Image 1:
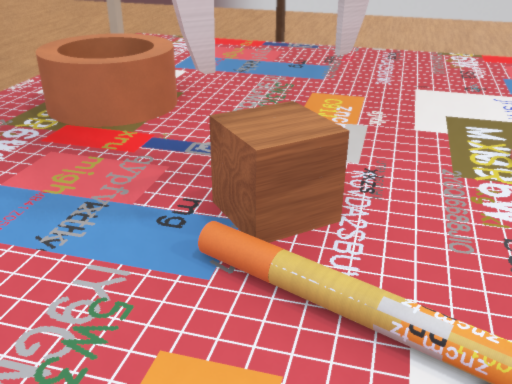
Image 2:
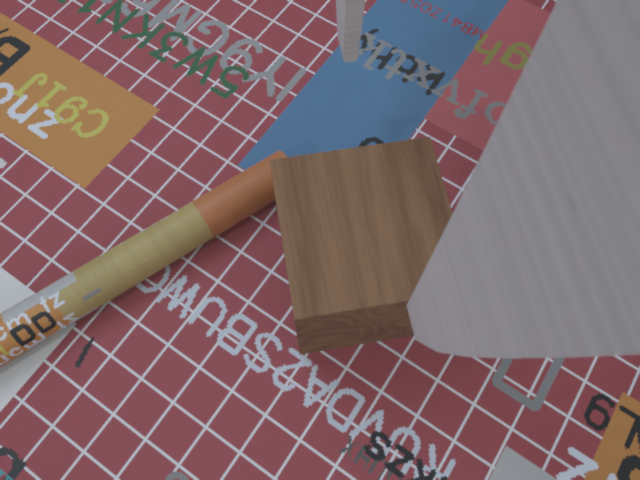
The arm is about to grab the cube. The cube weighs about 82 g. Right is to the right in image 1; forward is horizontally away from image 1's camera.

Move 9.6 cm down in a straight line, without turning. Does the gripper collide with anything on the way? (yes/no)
yes
